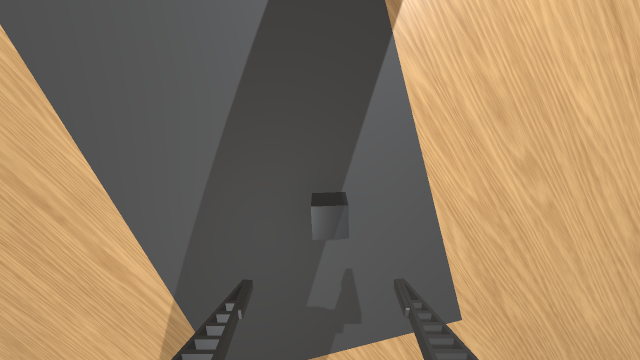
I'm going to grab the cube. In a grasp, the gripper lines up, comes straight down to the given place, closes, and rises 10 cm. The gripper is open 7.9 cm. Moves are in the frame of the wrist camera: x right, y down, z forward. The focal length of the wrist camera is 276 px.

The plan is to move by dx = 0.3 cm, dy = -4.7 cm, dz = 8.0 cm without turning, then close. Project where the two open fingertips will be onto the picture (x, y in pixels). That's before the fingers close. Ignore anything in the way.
(279, 193) and (371, 193)

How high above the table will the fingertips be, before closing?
1.0 cm

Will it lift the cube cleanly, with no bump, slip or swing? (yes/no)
no

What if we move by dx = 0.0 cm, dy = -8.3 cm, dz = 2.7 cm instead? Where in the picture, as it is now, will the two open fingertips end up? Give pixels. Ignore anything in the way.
(263, 143) and (382, 142)

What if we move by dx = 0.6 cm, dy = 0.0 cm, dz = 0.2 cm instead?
(265, 282) and (404, 282)
